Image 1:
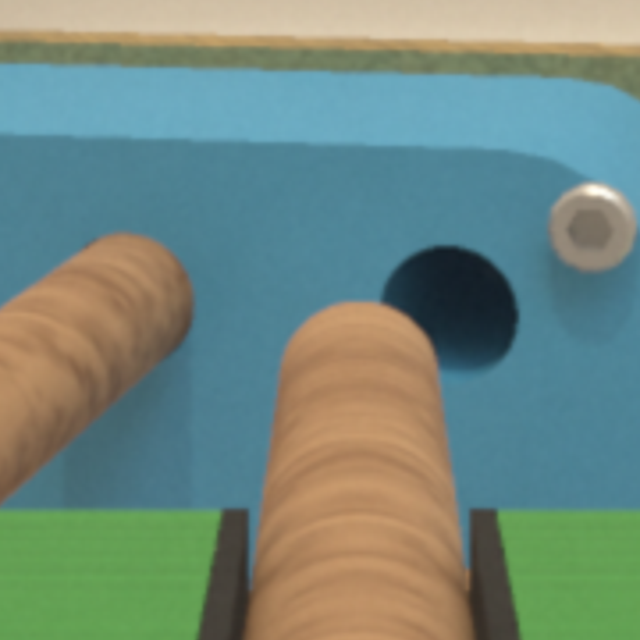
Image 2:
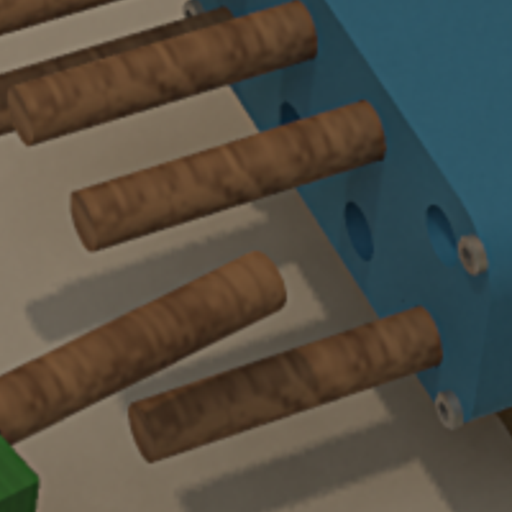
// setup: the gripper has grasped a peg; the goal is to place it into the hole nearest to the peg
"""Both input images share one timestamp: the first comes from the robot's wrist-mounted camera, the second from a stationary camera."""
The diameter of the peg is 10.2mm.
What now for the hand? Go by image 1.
Tilt the peg's tail end 12° to the left and 4° toward the bottom of the picture, pivoting on its tip. Move the peg 3.0 mm toward the bottom of the picture. Then guide it straight in.
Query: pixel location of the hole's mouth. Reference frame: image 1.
(448, 314)
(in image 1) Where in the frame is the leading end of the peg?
(359, 379)
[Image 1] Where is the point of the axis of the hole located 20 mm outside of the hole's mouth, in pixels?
(396, 380)
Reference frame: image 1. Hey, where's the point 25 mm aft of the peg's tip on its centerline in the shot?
(359, 463)
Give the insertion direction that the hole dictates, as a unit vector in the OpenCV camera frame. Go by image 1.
[0.21, -0.21, 0.96]
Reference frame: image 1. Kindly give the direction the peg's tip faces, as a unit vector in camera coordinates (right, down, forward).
[0.00, -0.15, 0.99]
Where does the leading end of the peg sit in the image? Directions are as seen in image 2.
(266, 280)
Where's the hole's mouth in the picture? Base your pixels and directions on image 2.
(441, 235)
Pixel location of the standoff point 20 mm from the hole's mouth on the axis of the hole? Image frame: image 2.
(330, 272)
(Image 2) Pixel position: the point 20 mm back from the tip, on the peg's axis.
(164, 331)
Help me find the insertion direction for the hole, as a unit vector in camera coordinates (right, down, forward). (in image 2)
[0.90, -0.27, 0.36]
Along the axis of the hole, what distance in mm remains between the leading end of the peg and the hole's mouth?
31.5 mm
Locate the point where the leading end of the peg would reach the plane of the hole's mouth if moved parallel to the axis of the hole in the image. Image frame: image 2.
(442, 222)
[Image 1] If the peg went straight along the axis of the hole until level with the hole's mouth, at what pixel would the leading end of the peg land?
(446, 275)
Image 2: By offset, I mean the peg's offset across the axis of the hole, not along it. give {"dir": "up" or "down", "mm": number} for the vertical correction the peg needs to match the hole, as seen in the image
{"dir": "down", "mm": 1.9}
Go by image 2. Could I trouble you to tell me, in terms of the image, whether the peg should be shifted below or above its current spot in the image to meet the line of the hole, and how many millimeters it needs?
Below, 1.9 mm
